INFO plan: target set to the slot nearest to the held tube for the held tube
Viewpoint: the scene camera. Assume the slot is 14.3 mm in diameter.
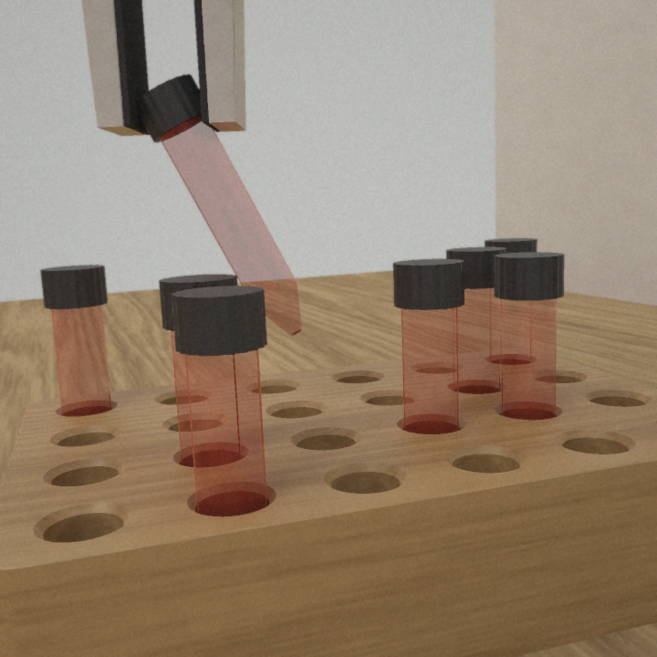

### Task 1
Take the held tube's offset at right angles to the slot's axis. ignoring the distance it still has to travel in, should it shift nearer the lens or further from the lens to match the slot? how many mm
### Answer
nearer the lens, 5 mm

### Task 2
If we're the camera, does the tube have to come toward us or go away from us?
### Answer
toward us

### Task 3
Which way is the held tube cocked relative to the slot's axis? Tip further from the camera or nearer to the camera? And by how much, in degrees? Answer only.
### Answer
0°

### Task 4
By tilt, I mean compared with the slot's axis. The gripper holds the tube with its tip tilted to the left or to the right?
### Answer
The tip is tilted to the right.

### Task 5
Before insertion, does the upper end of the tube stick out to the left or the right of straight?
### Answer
left

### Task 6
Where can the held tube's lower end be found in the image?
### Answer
(296, 332)

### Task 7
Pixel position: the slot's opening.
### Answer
(296, 409)

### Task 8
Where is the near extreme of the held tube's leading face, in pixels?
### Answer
(296, 333)

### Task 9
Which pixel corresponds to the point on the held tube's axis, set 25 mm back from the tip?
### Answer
(252, 253)

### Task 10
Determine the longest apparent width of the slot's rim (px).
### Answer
52 px

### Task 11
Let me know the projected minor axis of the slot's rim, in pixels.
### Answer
14 px

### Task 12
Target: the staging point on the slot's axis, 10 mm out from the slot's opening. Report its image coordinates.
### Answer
(294, 373)

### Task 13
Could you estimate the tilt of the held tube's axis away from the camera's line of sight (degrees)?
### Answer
81°

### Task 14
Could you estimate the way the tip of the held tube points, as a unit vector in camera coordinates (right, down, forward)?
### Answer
[0.47, 0.86, 0.18]

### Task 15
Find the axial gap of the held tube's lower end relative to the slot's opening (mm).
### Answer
20 mm

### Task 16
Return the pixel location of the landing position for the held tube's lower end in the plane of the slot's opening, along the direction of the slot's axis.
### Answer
(299, 403)
